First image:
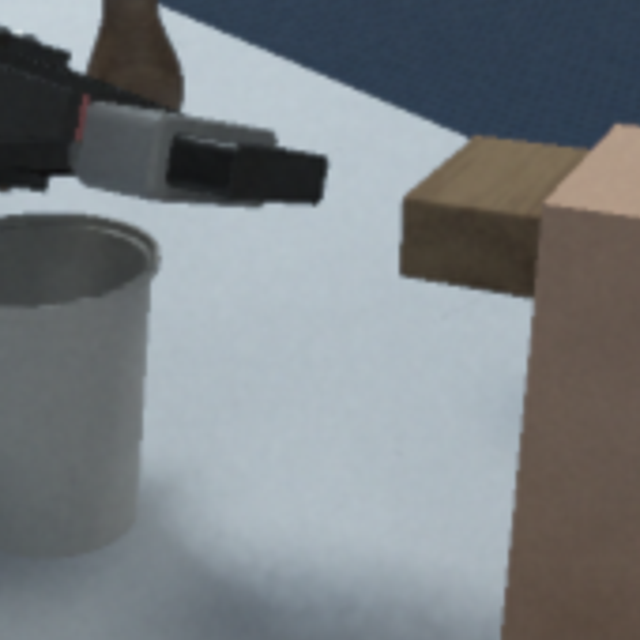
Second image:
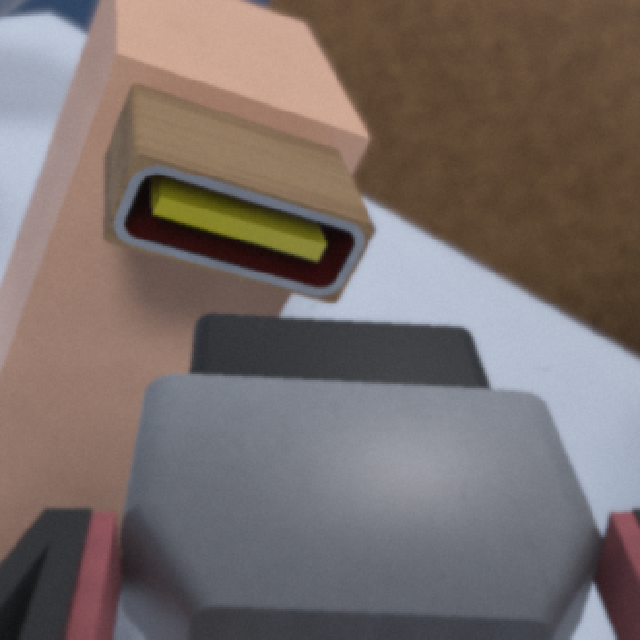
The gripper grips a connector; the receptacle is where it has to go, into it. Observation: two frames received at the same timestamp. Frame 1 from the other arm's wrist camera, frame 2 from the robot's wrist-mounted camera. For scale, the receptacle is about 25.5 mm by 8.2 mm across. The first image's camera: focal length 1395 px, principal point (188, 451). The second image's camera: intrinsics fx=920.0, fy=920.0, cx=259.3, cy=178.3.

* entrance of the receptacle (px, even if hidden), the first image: (438, 203)
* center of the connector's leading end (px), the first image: (282, 176)
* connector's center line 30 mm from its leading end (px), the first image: (118, 145)
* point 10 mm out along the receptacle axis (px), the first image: (371, 193)
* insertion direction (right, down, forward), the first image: [0.87, 0.22, -0.44]
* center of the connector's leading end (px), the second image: (331, 352)
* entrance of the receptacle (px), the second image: (242, 233)
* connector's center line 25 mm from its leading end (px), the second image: (358, 587)
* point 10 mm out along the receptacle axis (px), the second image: (255, 286)
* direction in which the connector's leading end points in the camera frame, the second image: [0.00, -0.44, 0.90]
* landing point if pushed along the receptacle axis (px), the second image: (291, 227)
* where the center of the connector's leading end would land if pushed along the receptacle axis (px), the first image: (427, 198)
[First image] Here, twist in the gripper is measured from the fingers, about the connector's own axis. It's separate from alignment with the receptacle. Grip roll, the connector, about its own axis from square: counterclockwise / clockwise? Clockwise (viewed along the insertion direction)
clockwise
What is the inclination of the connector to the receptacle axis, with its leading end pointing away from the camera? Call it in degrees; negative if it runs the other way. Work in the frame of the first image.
-8
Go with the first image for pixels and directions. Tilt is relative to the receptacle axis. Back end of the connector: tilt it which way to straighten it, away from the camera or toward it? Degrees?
Toward the camera, 8°
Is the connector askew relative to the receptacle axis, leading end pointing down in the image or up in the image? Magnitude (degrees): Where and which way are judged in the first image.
down, 2°
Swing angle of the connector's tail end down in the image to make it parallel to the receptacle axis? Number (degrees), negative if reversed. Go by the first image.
2
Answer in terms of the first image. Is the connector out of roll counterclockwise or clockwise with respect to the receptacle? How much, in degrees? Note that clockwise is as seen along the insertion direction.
counterclockwise, 19°
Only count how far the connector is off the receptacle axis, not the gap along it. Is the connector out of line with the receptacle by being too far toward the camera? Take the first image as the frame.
Yes
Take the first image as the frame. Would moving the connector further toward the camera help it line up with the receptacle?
No
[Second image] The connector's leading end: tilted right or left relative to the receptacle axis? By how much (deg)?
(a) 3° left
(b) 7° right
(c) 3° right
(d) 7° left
b
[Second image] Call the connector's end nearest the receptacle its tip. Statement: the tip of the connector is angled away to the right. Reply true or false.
true
